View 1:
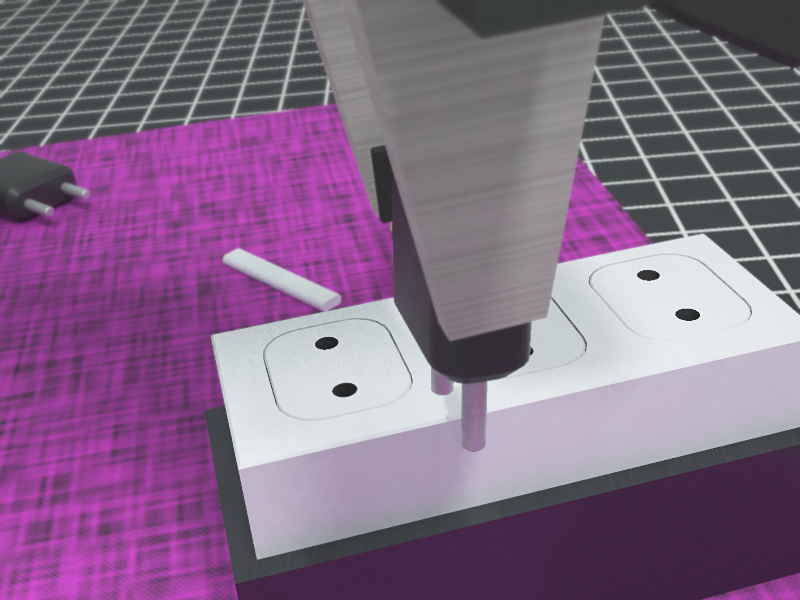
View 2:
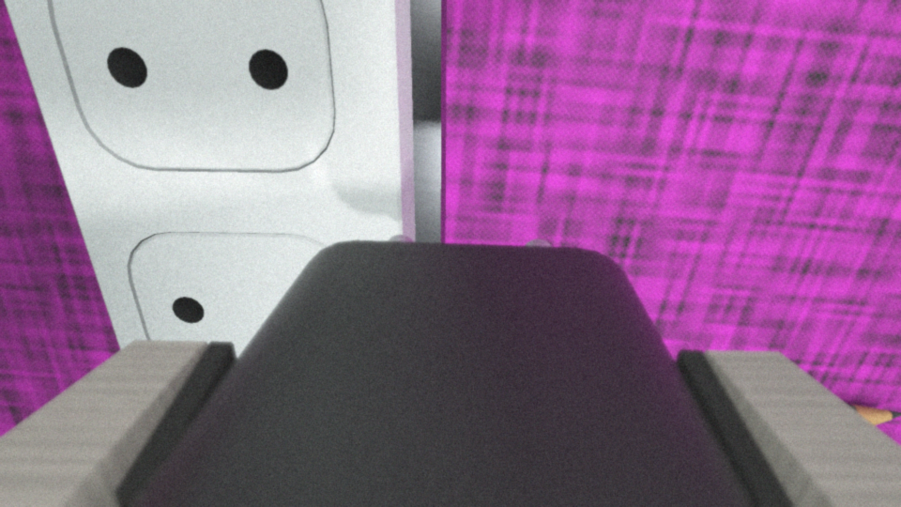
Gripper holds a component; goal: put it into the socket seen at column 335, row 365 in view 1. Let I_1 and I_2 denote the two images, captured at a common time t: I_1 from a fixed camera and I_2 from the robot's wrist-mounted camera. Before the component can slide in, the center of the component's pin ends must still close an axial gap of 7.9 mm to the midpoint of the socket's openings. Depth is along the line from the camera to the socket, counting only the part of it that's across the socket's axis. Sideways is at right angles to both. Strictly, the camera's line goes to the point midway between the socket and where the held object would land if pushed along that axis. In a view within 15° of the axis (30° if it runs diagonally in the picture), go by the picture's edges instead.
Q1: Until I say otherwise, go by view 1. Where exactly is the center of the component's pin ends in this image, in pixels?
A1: [457, 417]

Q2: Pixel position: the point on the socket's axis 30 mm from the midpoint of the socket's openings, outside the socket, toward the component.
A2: [318, 242]

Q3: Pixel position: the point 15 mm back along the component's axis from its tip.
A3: [457, 346]

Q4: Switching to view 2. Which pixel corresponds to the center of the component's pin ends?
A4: [468, 249]

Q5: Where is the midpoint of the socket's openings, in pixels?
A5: [245, 311]

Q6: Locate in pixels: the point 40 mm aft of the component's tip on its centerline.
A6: [453, 460]

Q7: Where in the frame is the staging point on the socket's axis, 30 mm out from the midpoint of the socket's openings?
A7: [156, 452]

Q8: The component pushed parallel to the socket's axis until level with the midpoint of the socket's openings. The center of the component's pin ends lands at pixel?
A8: [468, 226]

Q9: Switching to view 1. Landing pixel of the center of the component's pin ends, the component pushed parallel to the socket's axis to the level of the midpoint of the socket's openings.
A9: [459, 451]

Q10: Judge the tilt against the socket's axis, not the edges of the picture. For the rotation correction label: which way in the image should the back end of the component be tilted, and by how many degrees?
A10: Left, 4°

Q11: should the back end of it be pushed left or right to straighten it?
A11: left

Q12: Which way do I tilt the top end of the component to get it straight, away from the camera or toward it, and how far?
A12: Toward the camera, 3 degrees

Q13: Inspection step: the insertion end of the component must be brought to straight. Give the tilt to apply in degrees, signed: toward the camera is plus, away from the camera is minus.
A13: -3°

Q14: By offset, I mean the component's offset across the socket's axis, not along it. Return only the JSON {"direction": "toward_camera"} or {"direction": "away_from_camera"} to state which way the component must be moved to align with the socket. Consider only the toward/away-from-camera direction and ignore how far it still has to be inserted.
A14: {"direction": "away_from_camera"}

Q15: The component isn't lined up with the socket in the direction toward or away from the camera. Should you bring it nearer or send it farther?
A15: Farther

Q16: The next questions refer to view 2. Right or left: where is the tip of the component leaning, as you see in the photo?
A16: right

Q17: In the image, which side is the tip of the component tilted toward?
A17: Right

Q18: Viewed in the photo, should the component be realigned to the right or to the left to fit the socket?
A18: Left

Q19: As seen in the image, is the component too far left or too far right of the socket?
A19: Too far right
